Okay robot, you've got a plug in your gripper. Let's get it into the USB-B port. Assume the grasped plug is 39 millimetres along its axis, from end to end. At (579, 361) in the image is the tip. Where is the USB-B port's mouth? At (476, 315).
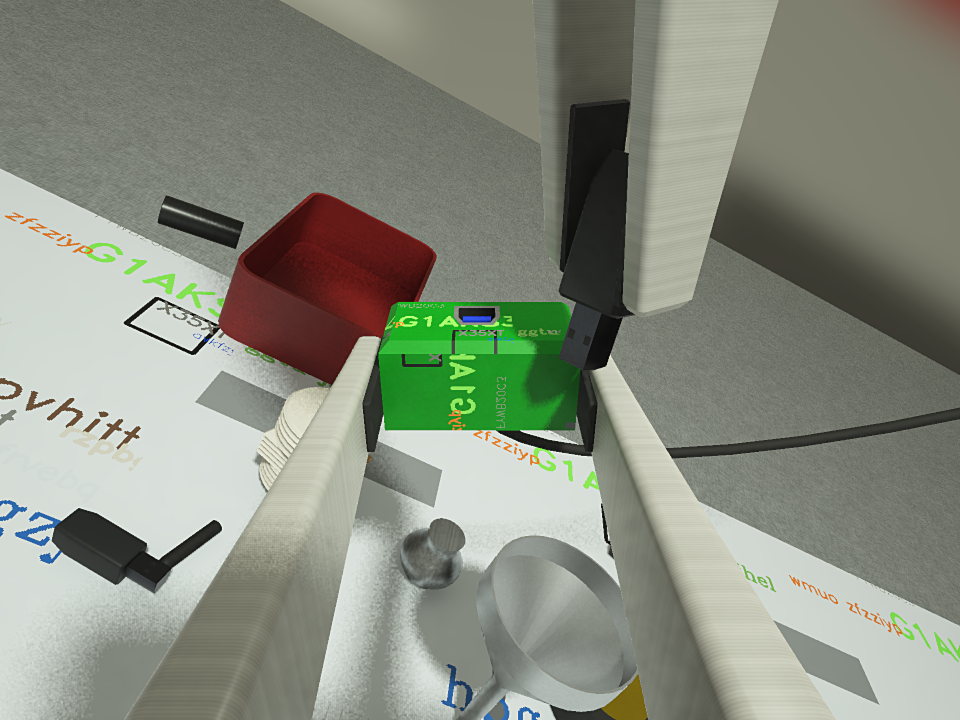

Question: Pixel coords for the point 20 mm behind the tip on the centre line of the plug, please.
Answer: (611, 263)
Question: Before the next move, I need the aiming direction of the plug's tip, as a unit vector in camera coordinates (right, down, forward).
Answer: [-0.24, 0.91, 0.35]
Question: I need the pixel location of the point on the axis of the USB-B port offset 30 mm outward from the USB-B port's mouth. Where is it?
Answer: (476, 183)
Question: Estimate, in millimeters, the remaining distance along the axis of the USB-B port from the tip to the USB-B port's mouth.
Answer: 1.4 mm
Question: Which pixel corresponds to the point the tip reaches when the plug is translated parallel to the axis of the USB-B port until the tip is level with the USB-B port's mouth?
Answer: (579, 368)
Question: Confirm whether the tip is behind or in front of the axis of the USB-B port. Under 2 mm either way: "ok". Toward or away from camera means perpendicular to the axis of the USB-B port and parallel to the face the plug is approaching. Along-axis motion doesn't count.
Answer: In front
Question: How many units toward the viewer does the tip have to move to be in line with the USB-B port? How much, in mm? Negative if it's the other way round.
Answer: -22.2
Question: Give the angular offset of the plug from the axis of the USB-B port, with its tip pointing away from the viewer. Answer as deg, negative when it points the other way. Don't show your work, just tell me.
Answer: -10
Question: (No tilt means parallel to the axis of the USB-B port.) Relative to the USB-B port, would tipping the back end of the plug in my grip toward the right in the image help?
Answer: No
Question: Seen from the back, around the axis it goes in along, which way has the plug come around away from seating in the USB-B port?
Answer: Clockwise
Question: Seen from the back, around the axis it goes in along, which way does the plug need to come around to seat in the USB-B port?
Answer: Counterclockwise
